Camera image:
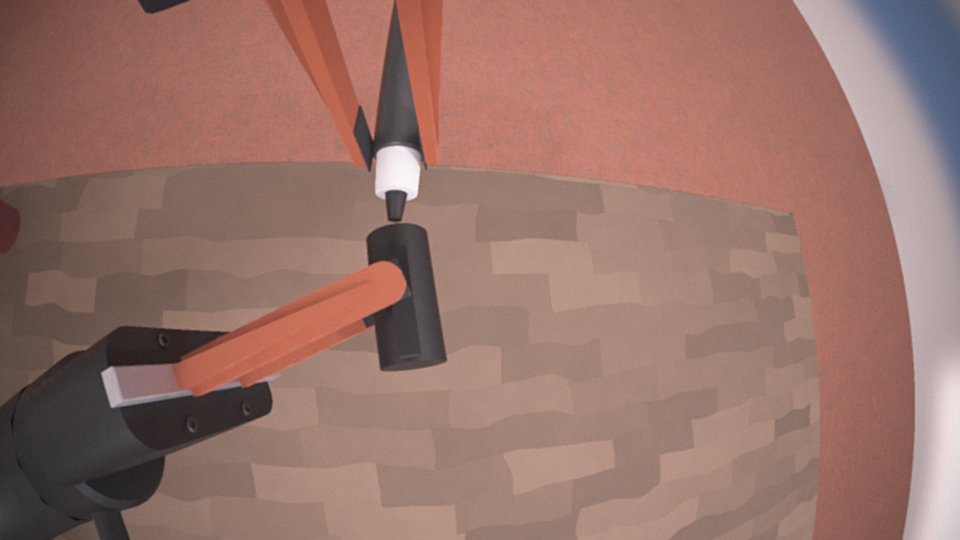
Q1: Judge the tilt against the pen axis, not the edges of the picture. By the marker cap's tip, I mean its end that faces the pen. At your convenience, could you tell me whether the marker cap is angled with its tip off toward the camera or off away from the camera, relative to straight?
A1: Away
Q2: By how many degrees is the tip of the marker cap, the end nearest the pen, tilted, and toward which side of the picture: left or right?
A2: 8° to the left
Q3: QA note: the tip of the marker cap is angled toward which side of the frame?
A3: Left
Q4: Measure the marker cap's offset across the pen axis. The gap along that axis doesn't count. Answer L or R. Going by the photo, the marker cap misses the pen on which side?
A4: R
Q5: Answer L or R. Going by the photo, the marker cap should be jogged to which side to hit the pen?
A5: L
